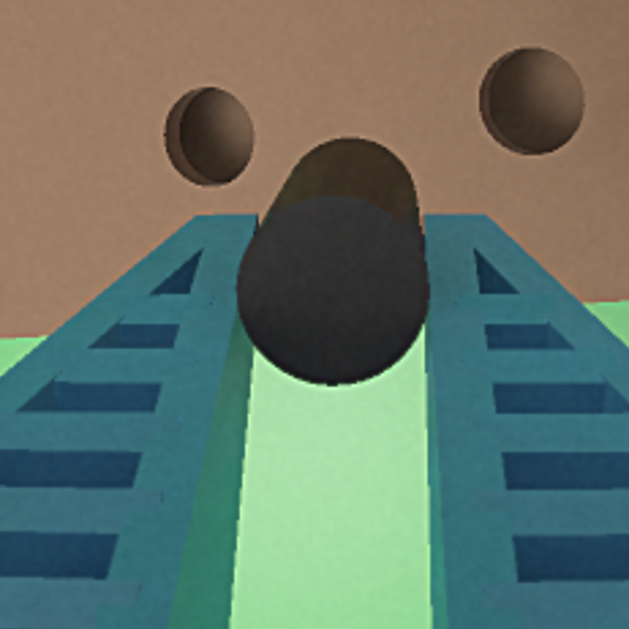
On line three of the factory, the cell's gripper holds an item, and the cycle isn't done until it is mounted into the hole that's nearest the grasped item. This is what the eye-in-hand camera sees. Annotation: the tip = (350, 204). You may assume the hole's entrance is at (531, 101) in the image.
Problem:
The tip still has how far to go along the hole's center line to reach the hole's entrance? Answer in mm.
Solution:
Hard to tell when looking along the axis: about 27 to 44 mm. A side view would settle it.
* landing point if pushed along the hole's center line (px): (469, 162)
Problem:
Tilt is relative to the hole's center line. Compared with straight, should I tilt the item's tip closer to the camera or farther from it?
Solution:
Closer to the camera.
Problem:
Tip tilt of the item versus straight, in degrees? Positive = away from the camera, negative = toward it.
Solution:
+17.8°
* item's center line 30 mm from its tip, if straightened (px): (196, 258)
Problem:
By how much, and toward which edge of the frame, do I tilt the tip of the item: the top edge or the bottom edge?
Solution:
5.8° toward the bottom edge
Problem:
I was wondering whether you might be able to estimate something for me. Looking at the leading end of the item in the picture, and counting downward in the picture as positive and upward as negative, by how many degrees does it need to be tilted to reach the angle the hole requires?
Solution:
+5.8°
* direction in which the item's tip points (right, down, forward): [0.00, -0.21, 0.98]
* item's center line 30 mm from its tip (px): (338, 264)
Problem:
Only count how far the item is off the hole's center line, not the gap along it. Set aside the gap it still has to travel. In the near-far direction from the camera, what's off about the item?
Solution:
It's too far from the camera.
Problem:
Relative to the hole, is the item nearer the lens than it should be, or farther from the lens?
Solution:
Farther
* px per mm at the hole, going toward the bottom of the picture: 9.1
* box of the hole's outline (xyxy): [478, 47, 584, 155]
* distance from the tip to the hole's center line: 9.8 mm
